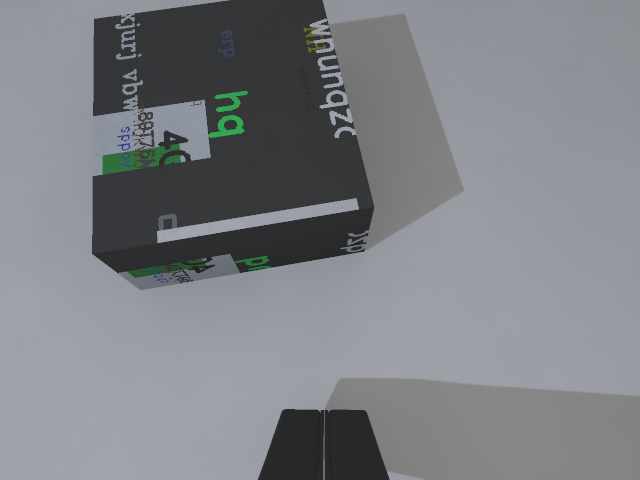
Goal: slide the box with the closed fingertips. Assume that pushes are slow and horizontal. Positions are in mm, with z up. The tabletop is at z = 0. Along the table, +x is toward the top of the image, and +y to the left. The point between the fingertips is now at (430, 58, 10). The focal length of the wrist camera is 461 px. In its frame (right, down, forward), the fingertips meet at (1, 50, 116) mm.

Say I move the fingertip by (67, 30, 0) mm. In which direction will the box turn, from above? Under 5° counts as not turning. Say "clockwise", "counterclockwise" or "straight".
clockwise

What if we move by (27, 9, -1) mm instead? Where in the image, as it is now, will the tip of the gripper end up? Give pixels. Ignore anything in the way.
(291, 333)
